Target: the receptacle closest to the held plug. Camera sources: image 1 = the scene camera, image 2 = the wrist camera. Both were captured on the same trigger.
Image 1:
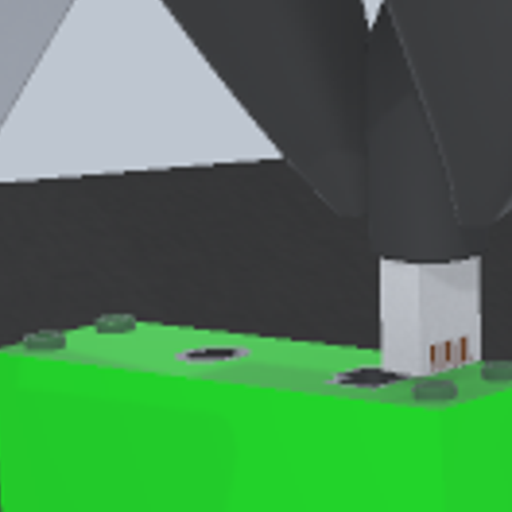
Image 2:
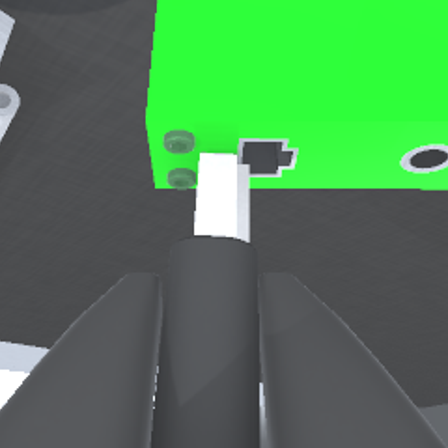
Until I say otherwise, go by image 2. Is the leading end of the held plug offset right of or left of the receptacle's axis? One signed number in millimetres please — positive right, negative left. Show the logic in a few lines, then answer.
Tip at x=218, y=168, receptacle at x=260, y=158
Gap along the axis ≈ 1.9 mm
Pushed straight in, it lands at x=218, y=159
Its miss has a component of 42.7 px left
Scale that way ≈ 5.38 px/mm
Offset = 42.7 / 5.38 = 7.9 mm
=> -7.9
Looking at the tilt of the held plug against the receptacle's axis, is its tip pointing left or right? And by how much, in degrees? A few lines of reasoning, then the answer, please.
Tip at x=218, y=168
30 mm back along its center line: x=209, y=358
If it were straight, that would be at x=220, y=358
The difference has a component of 11.6 px left
At about 6.93 px/mm, that's 11.6 / 6.93 = 1.7 mm
Its tail end leans asin(1.7 / 30) = 3° that way, so its tip points right
=> 3° right
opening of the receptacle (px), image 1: x=384, y=375
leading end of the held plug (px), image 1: x=431, y=366
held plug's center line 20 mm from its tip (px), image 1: x=429, y=213
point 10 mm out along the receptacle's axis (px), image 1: x=379, y=300
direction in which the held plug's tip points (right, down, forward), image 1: [0.00, 0.97, 0.23]
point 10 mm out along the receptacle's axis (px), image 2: x=264, y=210
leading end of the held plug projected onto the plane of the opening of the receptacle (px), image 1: x=432, y=380
